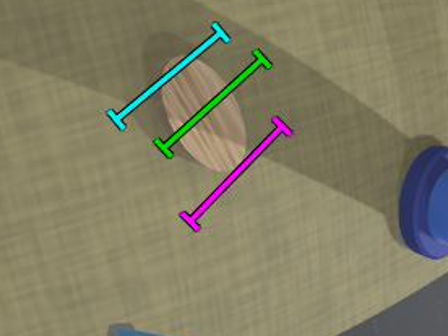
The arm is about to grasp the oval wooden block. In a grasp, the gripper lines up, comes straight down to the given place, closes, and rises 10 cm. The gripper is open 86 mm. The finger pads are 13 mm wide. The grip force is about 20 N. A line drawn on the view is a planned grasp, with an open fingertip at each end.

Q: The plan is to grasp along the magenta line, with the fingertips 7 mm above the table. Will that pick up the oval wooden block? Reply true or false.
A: false
